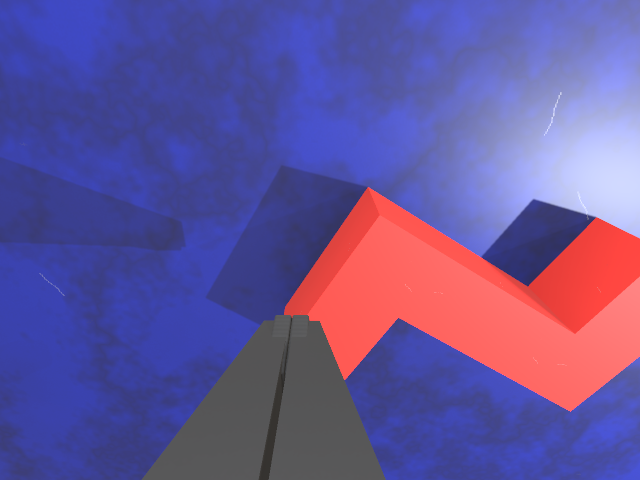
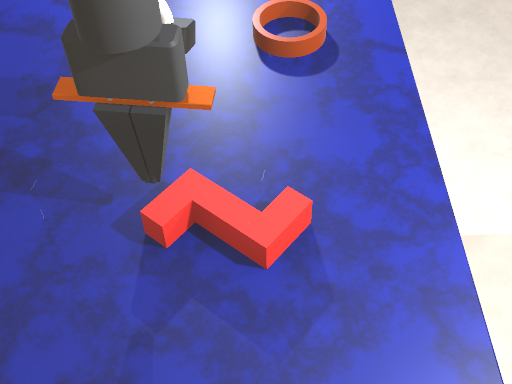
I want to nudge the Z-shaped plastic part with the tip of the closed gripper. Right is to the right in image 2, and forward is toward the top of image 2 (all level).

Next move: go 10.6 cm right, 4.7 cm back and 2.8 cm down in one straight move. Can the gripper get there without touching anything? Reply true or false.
false
